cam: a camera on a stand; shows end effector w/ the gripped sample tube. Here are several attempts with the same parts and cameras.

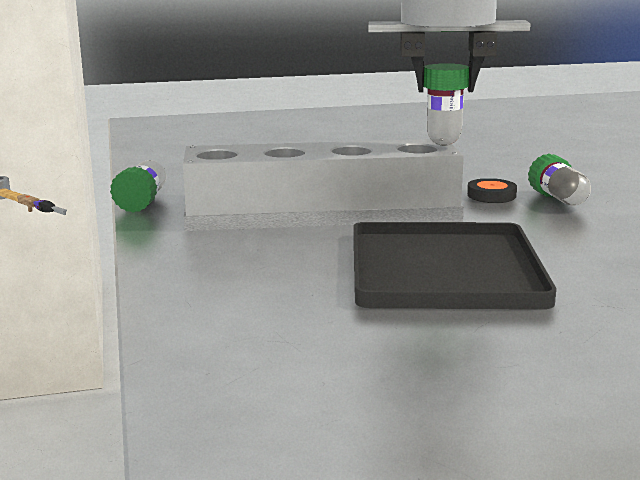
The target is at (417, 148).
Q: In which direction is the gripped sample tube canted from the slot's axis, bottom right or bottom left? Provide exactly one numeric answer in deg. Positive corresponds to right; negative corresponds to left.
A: 1

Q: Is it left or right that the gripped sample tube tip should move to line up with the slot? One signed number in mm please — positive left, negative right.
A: 20.5
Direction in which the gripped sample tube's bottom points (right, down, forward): [0.02, 0.94, 0.34]

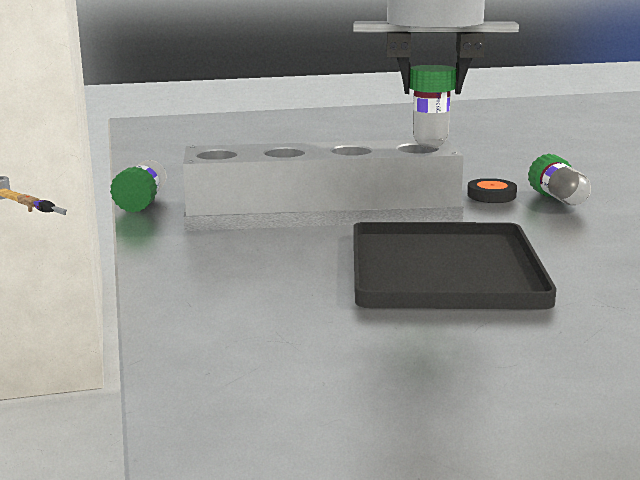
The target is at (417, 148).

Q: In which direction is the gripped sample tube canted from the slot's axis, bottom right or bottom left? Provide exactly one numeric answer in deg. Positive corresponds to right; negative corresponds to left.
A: 0

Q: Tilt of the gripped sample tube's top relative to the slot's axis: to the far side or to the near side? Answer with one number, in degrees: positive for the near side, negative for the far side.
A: 0

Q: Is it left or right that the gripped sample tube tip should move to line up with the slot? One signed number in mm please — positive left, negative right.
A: 9.8
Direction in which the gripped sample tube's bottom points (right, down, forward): [0.01, 0.94, 0.34]

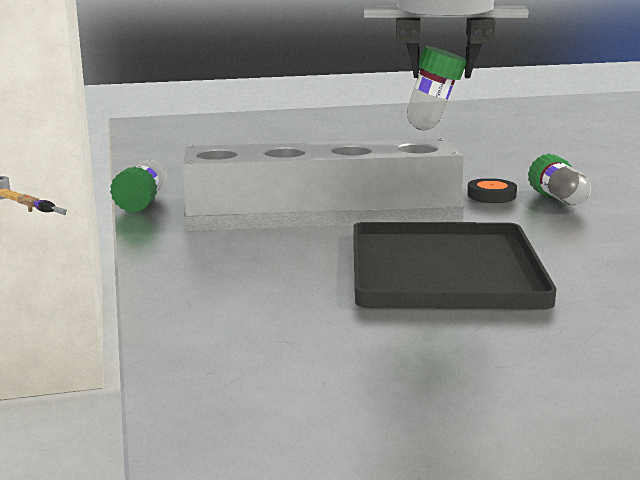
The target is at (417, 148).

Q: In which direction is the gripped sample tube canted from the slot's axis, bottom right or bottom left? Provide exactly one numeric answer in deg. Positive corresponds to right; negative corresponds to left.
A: -18

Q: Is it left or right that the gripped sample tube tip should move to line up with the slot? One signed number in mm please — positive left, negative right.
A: 0.2
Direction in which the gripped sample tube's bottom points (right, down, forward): [-0.30, 0.89, 0.34]

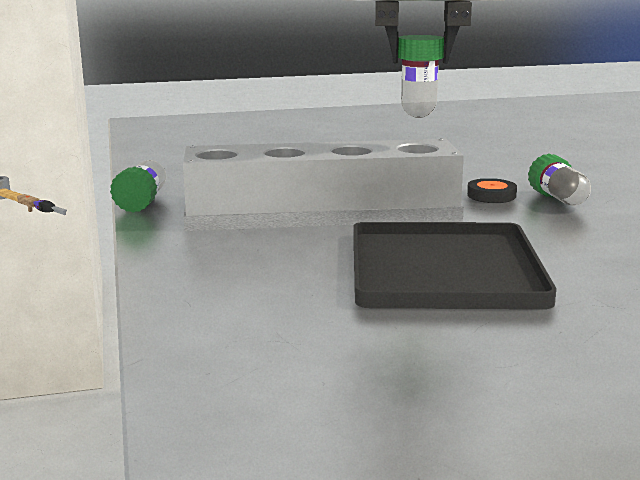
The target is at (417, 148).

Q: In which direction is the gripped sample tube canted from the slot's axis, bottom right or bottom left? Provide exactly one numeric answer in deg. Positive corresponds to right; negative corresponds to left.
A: 0

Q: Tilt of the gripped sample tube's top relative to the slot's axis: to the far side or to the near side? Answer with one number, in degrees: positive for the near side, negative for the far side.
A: 0

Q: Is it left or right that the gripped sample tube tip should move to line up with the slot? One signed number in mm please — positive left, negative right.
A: 0.0
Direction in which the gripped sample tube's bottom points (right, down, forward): [0.01, 0.94, 0.34]

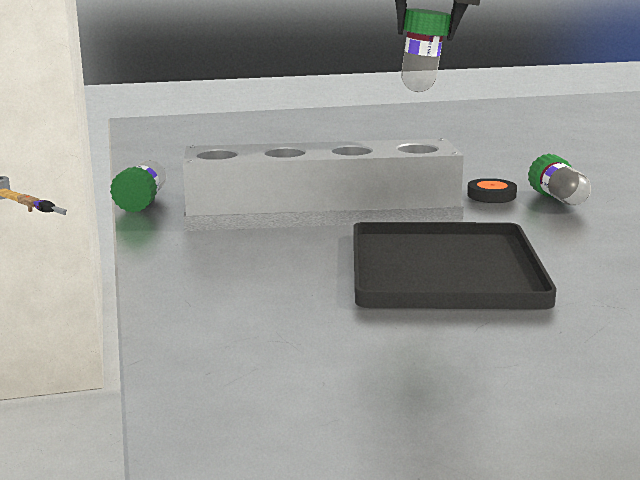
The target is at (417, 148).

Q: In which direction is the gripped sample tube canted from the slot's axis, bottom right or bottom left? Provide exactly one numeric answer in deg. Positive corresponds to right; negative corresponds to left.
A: -7

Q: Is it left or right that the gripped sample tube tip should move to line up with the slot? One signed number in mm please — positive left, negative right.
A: -2.2
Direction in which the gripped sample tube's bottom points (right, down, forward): [-0.11, 0.93, 0.35]

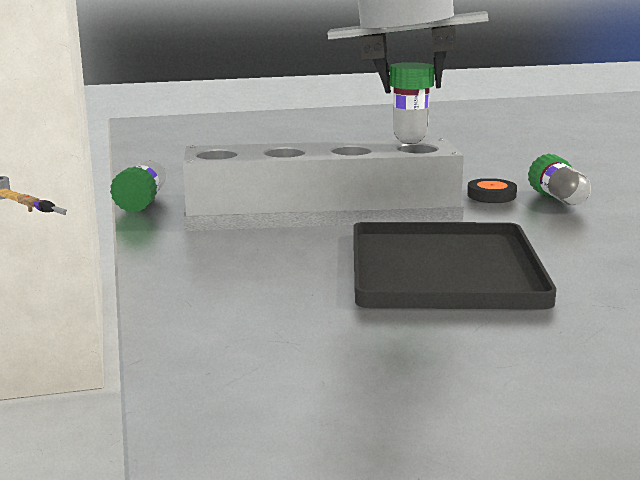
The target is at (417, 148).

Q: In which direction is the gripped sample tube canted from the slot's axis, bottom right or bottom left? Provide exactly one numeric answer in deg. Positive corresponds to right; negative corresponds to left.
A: 0

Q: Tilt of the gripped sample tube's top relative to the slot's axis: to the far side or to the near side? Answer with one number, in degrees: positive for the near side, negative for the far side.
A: 0

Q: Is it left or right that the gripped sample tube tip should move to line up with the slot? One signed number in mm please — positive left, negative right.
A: -6.0
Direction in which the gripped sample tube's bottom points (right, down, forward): [0.01, 0.94, 0.34]

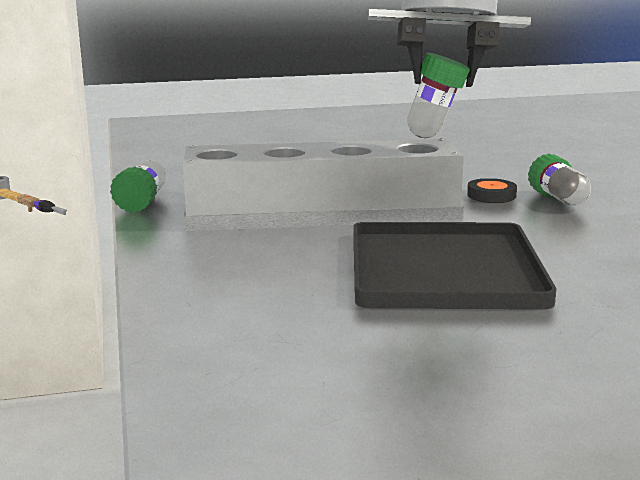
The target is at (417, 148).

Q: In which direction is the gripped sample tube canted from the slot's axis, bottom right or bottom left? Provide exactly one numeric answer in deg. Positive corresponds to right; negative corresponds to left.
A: -19

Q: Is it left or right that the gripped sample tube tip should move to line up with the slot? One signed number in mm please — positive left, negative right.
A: 0.8
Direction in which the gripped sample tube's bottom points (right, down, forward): [-0.32, 0.88, 0.35]

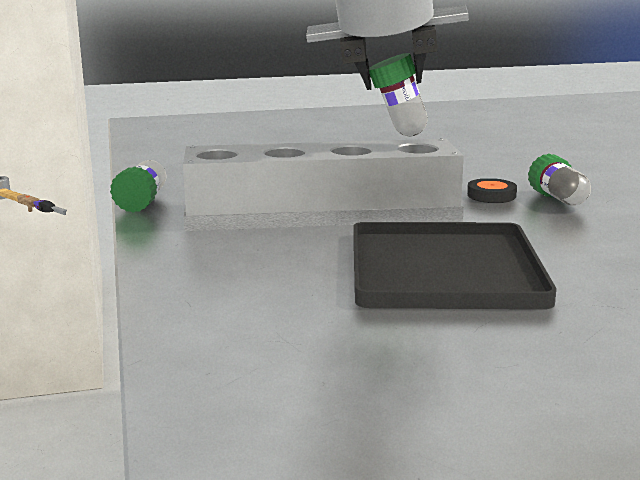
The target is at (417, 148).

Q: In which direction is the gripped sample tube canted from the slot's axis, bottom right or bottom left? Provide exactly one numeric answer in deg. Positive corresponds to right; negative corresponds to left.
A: 21

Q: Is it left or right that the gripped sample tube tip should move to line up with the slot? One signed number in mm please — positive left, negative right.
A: -1.7
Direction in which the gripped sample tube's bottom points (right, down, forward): [0.37, 0.89, 0.28]
